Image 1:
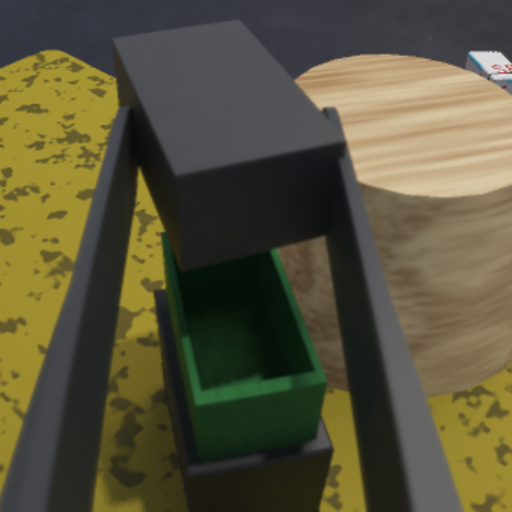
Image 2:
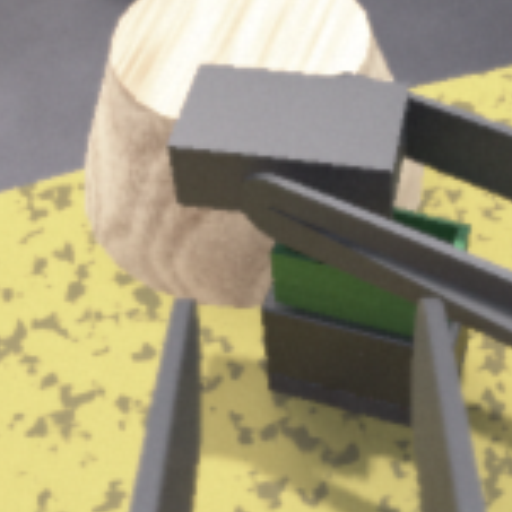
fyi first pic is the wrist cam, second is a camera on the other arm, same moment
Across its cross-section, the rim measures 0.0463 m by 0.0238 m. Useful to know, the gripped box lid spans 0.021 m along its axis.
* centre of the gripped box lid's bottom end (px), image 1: (214, 171)
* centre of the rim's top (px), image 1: (235, 300)
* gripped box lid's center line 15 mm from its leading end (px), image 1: (213, 108)
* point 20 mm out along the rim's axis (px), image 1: (235, 225)
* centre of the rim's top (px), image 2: (371, 238)
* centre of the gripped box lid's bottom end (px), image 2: (294, 174)
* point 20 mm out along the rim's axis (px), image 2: (373, 184)
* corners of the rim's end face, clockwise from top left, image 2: (300, 185), (471, 224), (448, 295), (269, 252)
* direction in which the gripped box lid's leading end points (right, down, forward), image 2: [0.01, 0.55, 0.84]
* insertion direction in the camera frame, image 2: [0.01, 0.55, 0.84]
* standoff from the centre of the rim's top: 1.7 cm
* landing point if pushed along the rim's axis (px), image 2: (296, 220)
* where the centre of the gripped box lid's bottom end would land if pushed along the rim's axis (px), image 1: (215, 234)

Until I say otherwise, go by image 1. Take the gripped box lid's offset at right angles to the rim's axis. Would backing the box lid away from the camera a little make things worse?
Yes

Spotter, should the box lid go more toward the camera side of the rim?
Yes

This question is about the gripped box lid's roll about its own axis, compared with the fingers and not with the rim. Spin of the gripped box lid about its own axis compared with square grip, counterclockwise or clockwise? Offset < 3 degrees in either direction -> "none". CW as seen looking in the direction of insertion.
counterclockwise

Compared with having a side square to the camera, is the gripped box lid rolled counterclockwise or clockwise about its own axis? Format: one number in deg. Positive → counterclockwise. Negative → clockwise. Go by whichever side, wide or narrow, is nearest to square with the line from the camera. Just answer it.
18

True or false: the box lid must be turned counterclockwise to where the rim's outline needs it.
False

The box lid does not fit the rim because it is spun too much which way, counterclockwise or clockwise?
counterclockwise
